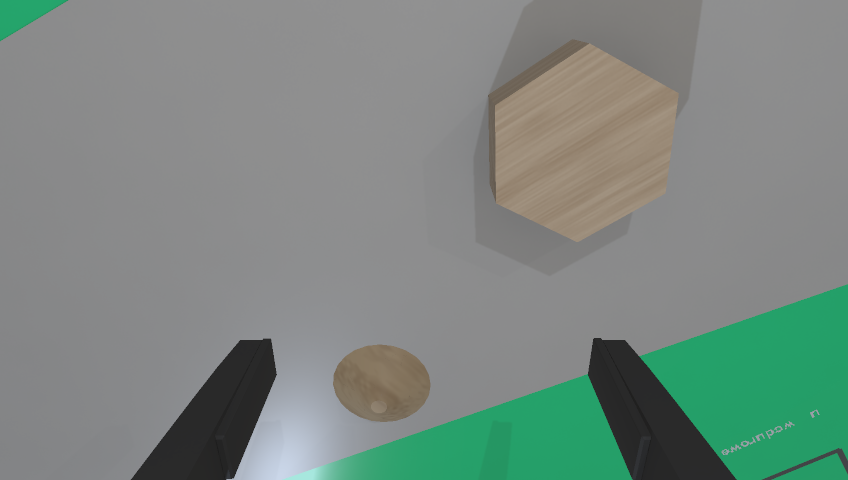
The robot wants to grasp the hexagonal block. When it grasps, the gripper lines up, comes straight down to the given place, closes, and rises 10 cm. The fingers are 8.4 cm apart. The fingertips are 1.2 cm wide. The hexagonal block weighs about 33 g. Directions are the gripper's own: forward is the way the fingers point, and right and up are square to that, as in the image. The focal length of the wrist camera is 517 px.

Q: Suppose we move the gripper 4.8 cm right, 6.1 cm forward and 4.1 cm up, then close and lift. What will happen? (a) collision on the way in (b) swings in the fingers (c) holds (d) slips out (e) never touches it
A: c

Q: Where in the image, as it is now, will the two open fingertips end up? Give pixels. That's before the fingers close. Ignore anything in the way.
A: (447, 147) and (695, 145)
